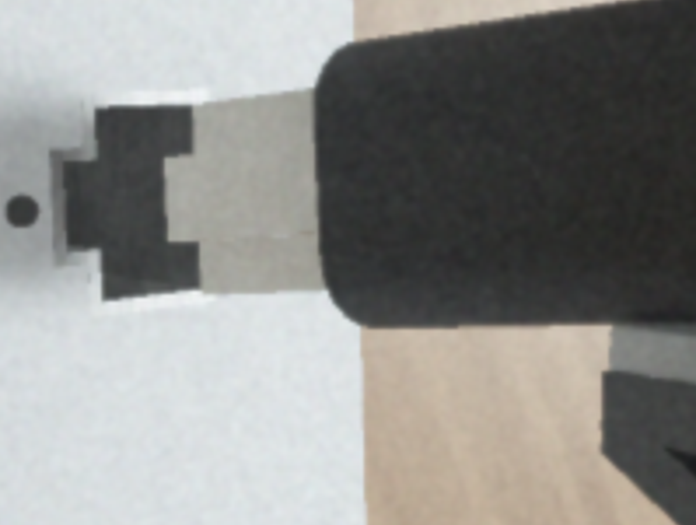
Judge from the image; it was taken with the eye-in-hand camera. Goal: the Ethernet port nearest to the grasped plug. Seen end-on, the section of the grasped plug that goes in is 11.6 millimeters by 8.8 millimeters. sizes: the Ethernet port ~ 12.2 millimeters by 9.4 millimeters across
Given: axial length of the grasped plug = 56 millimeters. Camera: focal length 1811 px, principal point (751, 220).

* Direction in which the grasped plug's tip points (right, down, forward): [-0.81, 0.05, 0.58]
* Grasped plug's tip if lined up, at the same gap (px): (210, 207)
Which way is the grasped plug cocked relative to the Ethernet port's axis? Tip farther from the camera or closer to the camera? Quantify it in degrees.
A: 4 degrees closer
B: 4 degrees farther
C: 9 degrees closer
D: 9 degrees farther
A
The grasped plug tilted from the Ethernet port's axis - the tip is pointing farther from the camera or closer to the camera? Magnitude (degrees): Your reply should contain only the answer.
Closer, 4 degrees
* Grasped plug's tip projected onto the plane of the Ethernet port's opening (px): (177, 193)
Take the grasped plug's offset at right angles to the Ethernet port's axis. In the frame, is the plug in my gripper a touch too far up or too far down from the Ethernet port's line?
up
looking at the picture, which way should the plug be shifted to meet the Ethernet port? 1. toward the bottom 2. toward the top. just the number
1
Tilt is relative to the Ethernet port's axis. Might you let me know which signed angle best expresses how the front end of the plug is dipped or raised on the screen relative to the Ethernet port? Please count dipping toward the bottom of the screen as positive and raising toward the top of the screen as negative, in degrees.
+7°
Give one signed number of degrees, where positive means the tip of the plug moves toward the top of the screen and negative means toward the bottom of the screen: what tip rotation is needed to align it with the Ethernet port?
7
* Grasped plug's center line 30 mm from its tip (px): (610, 167)
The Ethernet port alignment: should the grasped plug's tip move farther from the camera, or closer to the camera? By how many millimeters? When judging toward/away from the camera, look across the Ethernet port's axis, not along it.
Closer, 1.9 mm
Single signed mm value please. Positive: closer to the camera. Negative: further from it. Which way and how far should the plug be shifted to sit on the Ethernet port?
1.9
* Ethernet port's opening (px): (149, 200)
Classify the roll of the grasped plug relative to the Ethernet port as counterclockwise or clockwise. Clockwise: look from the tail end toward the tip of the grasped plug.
Clockwise
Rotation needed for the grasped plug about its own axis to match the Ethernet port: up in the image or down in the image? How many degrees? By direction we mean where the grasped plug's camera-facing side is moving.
Down, 4 degrees
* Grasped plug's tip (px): (238, 199)
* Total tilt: 8 degrees
